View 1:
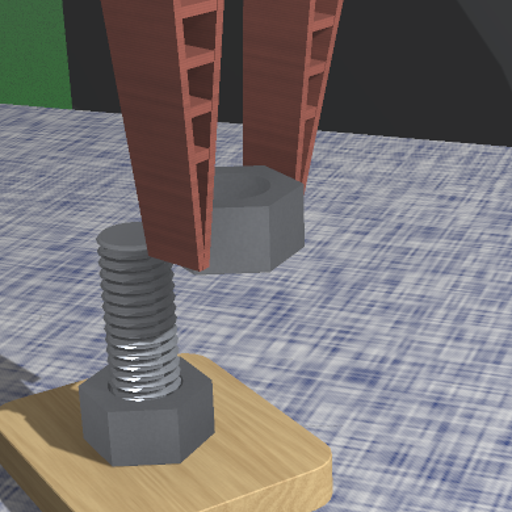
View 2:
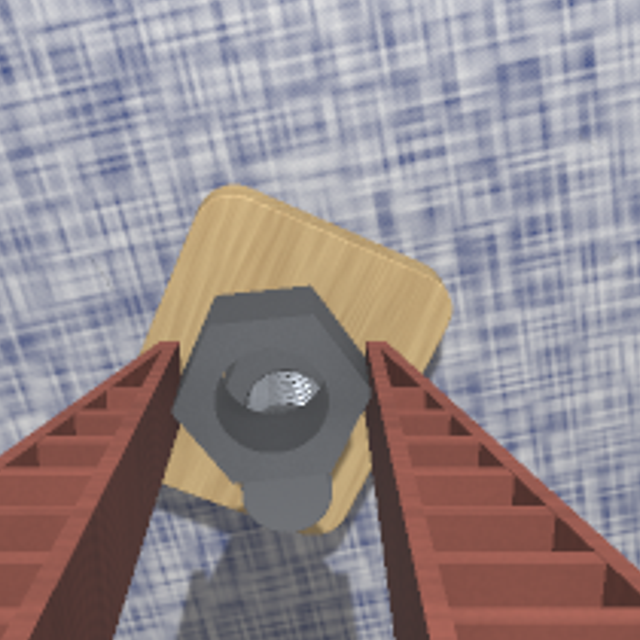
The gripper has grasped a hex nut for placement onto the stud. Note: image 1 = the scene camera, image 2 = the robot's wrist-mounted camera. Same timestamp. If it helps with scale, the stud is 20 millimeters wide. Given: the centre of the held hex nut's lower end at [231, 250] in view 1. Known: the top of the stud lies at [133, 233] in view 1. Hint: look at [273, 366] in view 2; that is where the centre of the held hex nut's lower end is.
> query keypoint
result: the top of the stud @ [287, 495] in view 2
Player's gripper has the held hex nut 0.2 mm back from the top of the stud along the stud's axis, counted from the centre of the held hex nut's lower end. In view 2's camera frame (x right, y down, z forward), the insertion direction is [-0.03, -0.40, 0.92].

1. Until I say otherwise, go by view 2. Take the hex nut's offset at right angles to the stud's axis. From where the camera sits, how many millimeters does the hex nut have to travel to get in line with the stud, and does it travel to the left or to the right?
2.8 mm, to the right
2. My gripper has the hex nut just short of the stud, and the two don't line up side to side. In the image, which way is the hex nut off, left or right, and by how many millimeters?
Left, 2.8 mm
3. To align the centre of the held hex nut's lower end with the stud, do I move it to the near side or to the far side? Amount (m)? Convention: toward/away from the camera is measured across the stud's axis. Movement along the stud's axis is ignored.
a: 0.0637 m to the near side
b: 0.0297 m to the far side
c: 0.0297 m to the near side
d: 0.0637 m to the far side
b
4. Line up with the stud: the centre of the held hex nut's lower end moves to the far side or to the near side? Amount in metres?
Far side, 0.0297 m
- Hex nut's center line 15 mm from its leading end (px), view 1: [229, 193]
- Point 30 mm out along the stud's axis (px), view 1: [124, 122]
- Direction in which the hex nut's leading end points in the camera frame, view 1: [0.02, 0.91, 0.41]
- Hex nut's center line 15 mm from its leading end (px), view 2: [272, 397]
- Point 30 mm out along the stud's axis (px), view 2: [288, 580]
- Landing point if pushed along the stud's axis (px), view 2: [273, 366]
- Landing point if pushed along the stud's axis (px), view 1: [231, 251]
